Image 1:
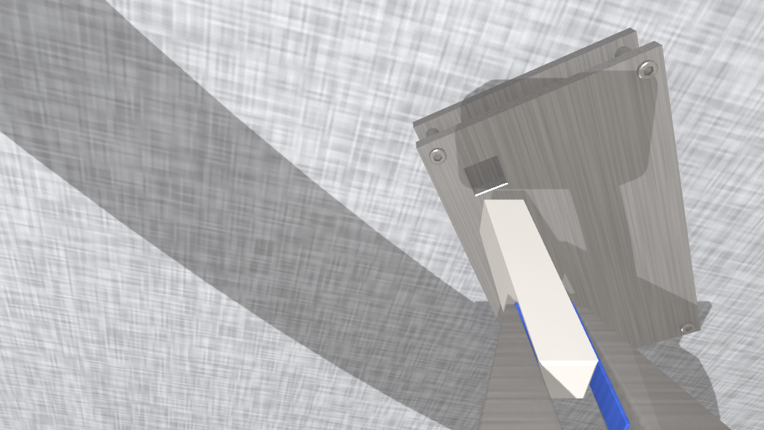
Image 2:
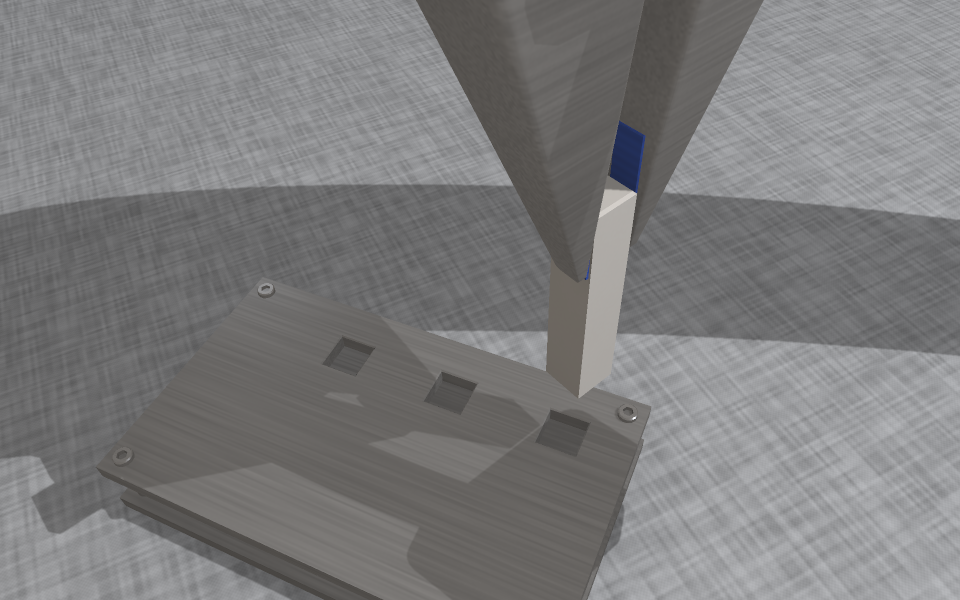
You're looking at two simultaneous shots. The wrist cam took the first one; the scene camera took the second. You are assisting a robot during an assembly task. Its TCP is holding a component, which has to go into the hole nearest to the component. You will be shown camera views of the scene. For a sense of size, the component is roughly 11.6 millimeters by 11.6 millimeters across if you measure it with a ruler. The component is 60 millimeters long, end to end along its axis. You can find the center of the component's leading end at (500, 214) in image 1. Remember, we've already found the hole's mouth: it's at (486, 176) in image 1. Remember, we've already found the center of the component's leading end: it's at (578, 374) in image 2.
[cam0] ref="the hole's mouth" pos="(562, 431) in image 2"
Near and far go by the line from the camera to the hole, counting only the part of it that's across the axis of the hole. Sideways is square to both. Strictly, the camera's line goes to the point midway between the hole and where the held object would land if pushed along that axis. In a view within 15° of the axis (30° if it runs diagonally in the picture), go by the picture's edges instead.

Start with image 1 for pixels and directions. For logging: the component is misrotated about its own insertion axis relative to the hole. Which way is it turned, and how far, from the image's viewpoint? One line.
clockwise 25 degrees
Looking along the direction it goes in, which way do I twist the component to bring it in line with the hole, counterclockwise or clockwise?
Twist it 25° counterclockwise.
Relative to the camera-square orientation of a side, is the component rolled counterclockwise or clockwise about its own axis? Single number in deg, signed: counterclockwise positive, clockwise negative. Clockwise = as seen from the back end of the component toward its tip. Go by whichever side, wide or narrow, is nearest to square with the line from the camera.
-24
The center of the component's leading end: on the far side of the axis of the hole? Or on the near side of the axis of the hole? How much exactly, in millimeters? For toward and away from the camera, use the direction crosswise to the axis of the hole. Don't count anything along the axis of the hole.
near side, 2.9 mm
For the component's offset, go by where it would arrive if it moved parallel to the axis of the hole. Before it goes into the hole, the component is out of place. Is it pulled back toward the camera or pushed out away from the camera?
Pulled back
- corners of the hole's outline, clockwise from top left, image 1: (464, 169), (497, 156), (507, 183), (475, 195)
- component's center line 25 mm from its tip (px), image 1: (520, 267)
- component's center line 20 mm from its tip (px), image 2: (582, 323)
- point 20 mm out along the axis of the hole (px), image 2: (565, 390)
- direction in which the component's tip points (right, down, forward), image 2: [0.04, 0.67, 0.74]
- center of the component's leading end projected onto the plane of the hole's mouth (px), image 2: (572, 435)
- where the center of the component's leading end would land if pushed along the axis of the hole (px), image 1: (483, 169)
